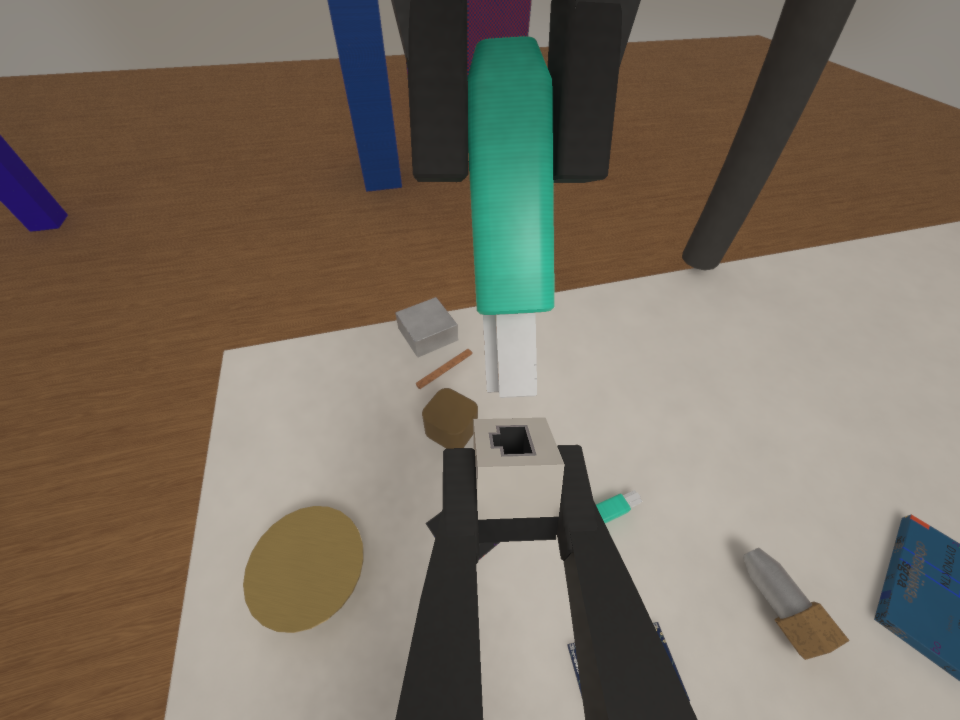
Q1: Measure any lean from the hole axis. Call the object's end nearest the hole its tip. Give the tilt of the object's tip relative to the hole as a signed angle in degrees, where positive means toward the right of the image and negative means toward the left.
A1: +4°
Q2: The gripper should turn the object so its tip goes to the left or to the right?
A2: So the tip goes to the left.
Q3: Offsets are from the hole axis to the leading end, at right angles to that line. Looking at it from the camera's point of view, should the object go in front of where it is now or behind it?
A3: behind
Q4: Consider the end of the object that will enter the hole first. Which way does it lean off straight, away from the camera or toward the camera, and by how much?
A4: Toward the camera, 10°
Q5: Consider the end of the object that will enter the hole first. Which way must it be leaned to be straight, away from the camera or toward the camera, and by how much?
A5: Away from the camera, 10°
